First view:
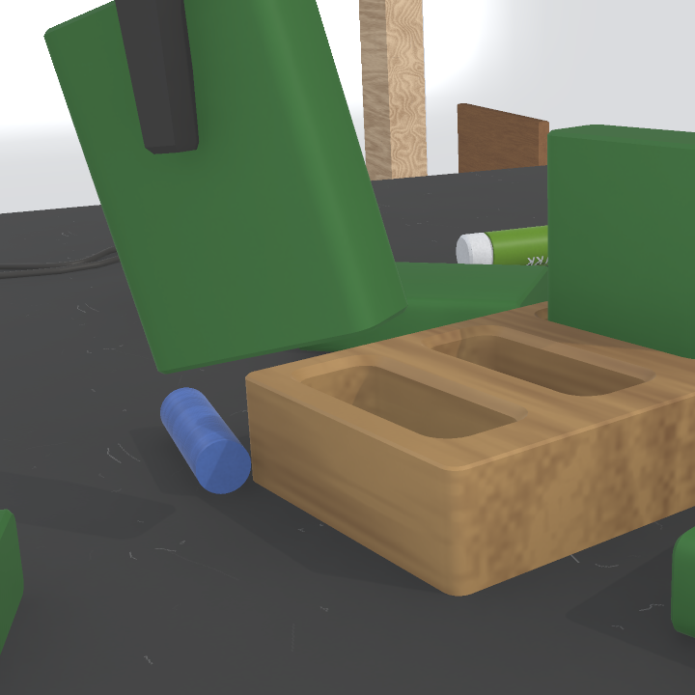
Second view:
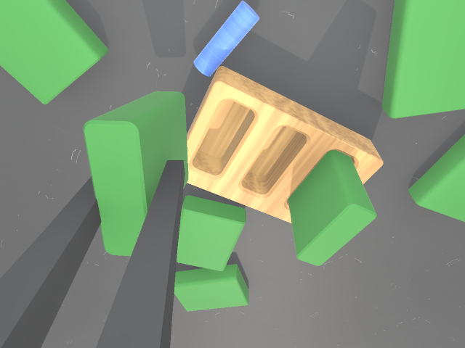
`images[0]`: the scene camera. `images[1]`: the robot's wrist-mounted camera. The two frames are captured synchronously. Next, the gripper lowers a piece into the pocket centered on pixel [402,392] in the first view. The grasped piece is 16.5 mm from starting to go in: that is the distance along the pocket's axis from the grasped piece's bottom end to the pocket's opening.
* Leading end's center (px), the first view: (280, 343)
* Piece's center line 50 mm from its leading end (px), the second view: (138, 175)
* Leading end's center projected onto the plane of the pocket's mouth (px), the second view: (176, 124)
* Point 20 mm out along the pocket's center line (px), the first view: (398, 298)
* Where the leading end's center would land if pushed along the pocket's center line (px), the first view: (285, 424)

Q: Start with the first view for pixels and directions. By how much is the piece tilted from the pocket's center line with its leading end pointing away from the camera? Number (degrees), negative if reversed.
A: -6

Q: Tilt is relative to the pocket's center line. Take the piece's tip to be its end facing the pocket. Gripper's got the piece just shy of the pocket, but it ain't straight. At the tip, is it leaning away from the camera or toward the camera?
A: Toward
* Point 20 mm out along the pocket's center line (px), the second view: (218, 162)

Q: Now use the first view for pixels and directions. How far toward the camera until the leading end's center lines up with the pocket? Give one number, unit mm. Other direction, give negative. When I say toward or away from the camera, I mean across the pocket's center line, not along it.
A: -16.2
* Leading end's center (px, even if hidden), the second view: (171, 139)

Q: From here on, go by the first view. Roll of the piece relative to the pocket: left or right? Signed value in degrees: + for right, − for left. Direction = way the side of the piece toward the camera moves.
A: 26

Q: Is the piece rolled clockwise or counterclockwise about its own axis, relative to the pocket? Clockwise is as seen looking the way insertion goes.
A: Counterclockwise
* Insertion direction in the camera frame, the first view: [0.05, 0.96, 0.28]
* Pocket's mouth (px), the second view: (221, 142)
